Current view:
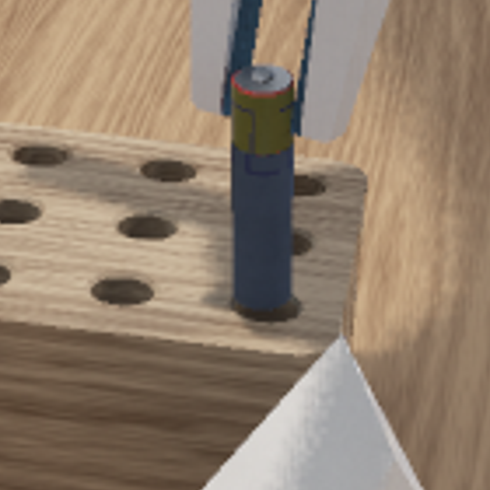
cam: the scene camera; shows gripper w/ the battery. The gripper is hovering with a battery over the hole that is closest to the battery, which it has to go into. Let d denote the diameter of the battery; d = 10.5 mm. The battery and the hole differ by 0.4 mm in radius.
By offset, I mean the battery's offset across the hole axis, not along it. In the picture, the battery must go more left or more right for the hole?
More right

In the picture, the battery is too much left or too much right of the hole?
Too much left

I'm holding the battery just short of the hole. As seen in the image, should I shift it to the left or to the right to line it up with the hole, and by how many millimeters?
To the right, 0.9 mm

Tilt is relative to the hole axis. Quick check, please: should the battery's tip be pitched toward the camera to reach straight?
Yes

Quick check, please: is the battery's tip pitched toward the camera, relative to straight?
No

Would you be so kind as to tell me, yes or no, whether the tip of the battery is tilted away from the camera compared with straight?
Yes

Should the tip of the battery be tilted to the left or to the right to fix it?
The tip should be tilted to the left.

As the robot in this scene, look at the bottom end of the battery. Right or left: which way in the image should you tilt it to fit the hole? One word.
left

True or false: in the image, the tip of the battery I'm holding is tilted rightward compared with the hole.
True
